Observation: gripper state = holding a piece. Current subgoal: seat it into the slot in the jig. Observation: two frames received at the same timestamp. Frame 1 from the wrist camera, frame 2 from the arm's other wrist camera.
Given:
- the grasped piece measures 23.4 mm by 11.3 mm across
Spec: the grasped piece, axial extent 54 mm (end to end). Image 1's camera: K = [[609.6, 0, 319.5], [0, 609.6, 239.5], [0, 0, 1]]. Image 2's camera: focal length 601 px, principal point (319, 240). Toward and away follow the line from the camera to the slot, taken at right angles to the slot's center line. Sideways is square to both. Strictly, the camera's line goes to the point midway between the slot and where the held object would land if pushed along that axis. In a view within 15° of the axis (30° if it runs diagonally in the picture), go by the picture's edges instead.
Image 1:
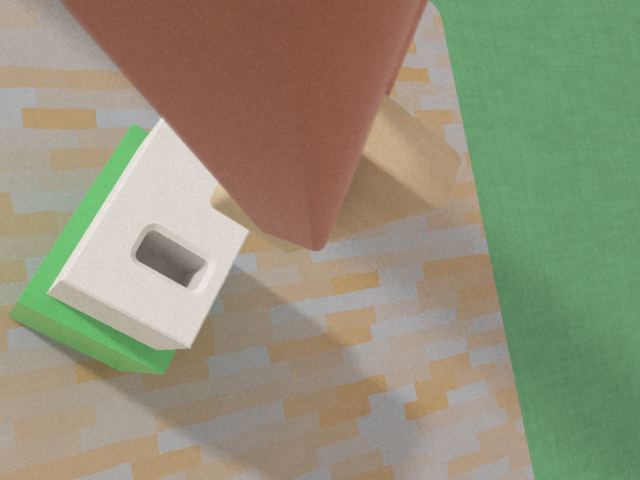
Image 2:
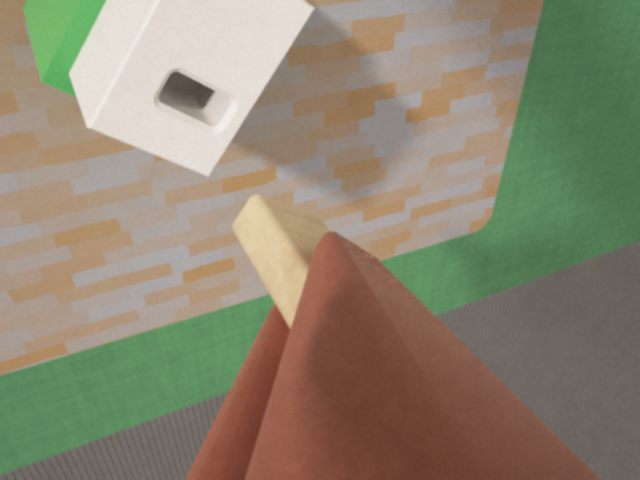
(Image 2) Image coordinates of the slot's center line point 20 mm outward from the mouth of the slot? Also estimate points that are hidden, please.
(215, 129)
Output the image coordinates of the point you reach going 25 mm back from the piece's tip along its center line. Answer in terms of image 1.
(311, 186)
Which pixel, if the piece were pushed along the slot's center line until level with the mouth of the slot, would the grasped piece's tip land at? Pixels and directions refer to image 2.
(195, 100)
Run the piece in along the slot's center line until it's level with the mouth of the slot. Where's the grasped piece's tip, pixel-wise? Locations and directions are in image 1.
(172, 257)
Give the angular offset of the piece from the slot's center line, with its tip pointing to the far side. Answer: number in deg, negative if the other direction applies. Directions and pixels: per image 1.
0
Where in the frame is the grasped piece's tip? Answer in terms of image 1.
(259, 210)
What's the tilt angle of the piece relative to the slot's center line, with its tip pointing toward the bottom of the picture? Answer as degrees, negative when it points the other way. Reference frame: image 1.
-1
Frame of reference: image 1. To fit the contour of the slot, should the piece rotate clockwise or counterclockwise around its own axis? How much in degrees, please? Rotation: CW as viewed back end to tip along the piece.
0°
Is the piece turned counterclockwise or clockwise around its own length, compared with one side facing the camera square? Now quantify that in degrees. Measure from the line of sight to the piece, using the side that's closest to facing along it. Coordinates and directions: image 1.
35° counterclockwise
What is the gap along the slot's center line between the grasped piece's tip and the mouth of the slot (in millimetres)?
74.4
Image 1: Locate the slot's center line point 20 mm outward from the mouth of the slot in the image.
(192, 250)
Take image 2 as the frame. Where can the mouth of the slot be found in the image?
(197, 102)
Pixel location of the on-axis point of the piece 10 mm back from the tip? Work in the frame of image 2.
(294, 247)
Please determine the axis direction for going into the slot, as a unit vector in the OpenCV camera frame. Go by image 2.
[-0.42, -0.57, 0.70]
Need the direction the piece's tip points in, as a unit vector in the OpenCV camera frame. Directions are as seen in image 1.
[-0.49, 0.15, 0.86]
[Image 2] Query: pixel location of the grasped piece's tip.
(278, 223)
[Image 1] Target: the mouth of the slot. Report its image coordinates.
(174, 259)
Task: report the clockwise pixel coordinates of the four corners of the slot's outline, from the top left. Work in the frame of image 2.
(174, 71), (235, 102), (217, 131), (156, 102)
